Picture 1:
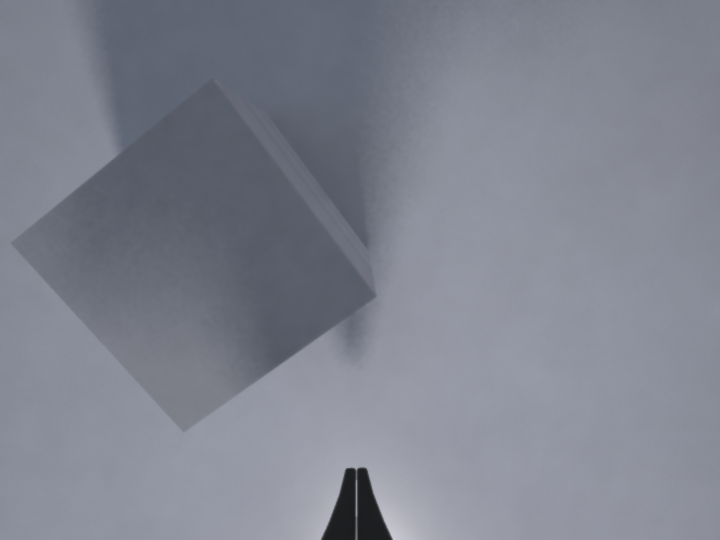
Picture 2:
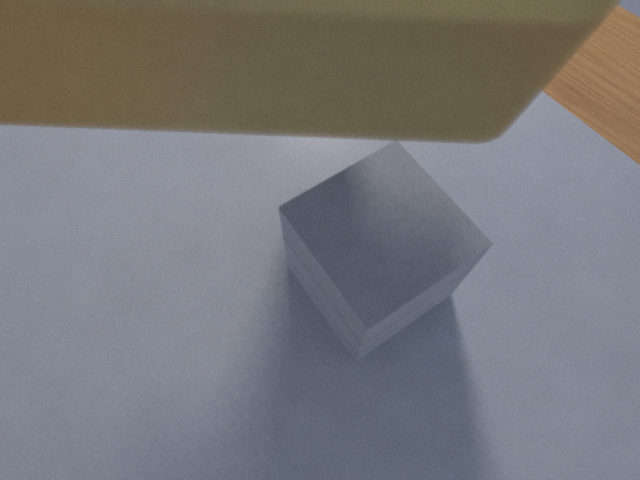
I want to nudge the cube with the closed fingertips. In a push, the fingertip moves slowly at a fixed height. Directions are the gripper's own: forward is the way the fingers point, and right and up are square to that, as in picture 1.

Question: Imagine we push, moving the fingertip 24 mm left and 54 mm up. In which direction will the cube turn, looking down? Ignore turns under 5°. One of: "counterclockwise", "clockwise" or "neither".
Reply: neither
